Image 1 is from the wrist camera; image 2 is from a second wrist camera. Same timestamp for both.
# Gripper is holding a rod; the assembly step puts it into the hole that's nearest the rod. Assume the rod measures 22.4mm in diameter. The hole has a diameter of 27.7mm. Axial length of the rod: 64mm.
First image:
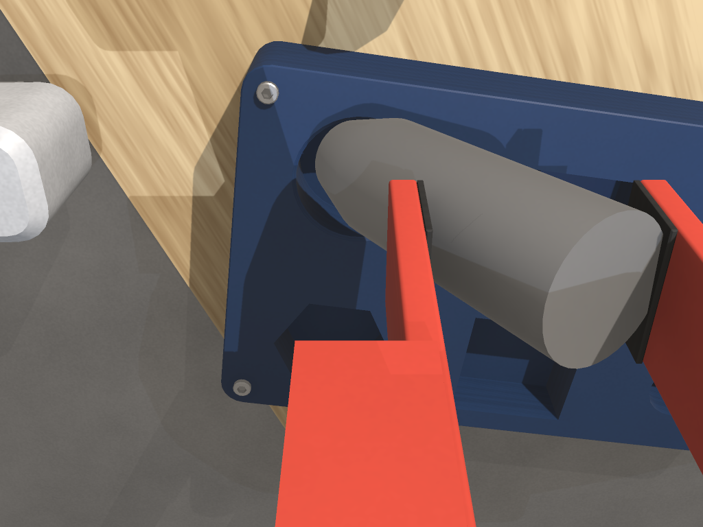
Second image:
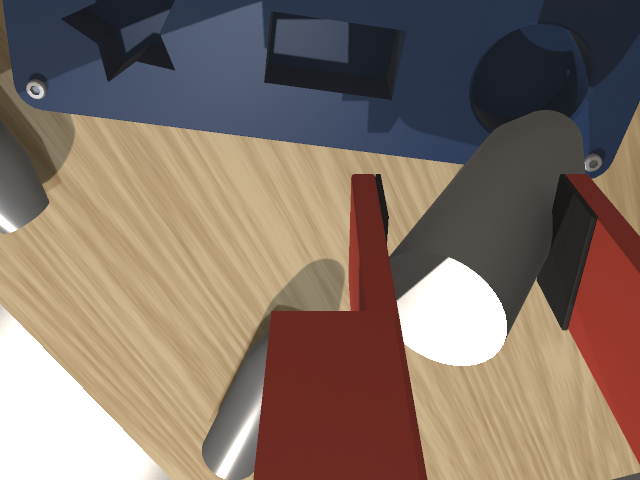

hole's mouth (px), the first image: [359, 181]
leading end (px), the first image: [349, 158]
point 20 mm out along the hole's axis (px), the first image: [360, 223]
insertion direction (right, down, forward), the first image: [0.00, -0.49, 0.87]
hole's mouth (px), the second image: [532, 85]
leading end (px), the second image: [546, 142]
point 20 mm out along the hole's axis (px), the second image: [559, 119]
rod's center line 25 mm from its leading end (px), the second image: [513, 193]
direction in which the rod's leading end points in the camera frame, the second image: [0.52, -0.52, 0.68]
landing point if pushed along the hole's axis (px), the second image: [533, 123]
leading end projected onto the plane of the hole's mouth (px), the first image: [349, 140]

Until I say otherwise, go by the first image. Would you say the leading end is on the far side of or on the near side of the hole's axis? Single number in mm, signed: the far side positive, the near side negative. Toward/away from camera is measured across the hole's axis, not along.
-10

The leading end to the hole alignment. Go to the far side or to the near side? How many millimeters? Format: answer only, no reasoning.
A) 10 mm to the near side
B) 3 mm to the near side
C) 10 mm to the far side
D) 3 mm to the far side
C

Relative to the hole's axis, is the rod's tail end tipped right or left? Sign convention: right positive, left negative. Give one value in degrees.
31

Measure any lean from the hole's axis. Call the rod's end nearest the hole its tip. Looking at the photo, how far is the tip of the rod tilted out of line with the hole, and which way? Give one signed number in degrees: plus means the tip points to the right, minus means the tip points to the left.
-31°

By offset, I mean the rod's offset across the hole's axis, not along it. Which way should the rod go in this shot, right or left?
It should go right.

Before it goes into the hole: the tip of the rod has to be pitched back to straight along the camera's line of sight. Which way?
Toward the lens

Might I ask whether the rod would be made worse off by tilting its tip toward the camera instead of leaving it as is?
No

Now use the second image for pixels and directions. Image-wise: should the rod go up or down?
Up

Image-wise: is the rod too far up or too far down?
Too far down
